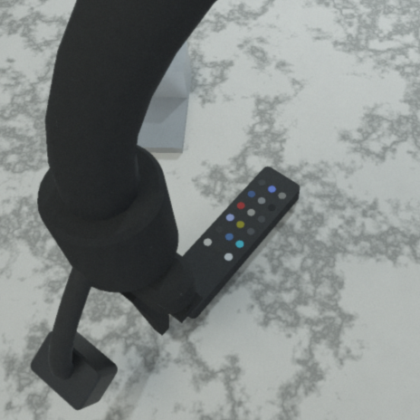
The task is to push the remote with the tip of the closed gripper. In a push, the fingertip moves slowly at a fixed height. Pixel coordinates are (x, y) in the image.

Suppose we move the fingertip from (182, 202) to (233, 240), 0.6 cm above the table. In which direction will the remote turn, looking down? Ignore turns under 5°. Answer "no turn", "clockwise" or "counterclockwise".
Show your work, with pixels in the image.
In the image, it goes mostly right.
The center of mass is at (232, 238).
The push's line passes through the center of mass.
Pushing right, through the center of mass, slides it with almost no turn.
Answer: no turn
